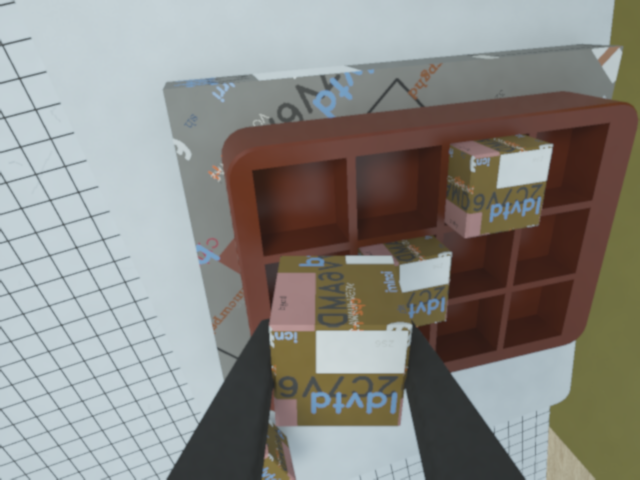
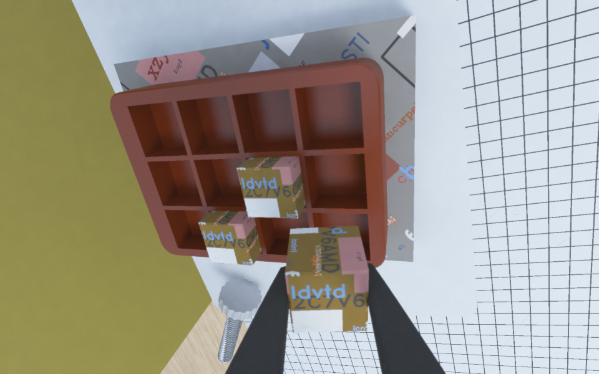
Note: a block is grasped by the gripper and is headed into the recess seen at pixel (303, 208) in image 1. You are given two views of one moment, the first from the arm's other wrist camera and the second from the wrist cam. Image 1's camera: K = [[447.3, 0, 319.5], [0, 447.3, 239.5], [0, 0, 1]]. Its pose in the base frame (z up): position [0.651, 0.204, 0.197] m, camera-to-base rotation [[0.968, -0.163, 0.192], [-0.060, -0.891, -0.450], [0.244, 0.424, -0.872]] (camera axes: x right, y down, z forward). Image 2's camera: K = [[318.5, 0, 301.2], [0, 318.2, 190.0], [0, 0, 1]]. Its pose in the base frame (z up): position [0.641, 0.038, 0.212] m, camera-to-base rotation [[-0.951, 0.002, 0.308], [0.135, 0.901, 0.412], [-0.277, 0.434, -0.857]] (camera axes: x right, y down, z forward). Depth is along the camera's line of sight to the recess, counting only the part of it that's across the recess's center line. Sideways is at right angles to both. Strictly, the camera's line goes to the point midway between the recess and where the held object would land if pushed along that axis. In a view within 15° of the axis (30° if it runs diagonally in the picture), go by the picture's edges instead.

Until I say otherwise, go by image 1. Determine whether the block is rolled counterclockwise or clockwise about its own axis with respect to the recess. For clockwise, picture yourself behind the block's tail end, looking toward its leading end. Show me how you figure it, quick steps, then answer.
Across its leading end, its midline runs from (285, 300) to (384, 300)
Matched to the recess, that would run from (286, 302) to (384, 297)
So it's rolled about 3° clockwise
Answer: Clockwise
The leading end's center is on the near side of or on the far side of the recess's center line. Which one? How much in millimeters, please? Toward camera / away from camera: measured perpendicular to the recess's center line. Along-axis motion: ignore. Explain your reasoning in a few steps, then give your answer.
Image 1: leading end at (335, 300), recess at (303, 208)
Image 2: leading end at (325, 253), recess at (341, 237)
Let g be the gap along the axis, d the offset away from image 1's camera, and s the offset to the right in image 1
s ≈ -5.2 mm
In image 1 it looks 27.6 mm out along the axis: 0.42 g + 0.91 d + 0.04 s = 27.6
In image 2 it looks 9.9 mm out along the axis: 0.58 g - 0.62 d + 0.52 s = 9.9
Solving: g = 36.4 mm, d = 13.7 mm
Answer: 13.7 mm to the far side
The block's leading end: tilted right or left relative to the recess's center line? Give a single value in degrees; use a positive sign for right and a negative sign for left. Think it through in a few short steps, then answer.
Leading end at (335, 300)
30 mm back along its center line: (339, 374)
If it were straight, that would be at (370, 369)
The difference has a component of 29.3 px left
At about 4.3 px/mm, that's 29.3 / 4.3 = 6.8 mm
Its tail end leans asin(6.8 / 30) = 13° that way, so its leading end points right
Answer: 13
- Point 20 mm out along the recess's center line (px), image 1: (317, 232)
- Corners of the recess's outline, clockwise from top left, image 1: (251, 170), (346, 157), (349, 242), (263, 256)
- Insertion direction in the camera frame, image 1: [-0.24, -0.42, 0.87]
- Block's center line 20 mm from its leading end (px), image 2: (327, 282)
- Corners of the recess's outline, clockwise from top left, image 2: (312, 212), (367, 213), (370, 260), (318, 257)
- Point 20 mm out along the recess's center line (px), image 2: (335, 257)
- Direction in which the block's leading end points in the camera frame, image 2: [0.04, -0.42, 0.91]
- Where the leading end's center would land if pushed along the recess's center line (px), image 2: (339, 215)
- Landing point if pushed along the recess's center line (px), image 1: (307, 245)
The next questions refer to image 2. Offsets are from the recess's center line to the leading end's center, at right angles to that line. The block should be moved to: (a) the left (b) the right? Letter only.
b
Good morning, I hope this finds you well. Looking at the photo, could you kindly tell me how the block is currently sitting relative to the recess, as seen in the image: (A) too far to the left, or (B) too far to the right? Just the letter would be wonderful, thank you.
A
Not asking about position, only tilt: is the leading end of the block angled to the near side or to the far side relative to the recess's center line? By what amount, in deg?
5 degrees to the far side
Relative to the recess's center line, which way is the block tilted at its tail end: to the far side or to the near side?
Near side
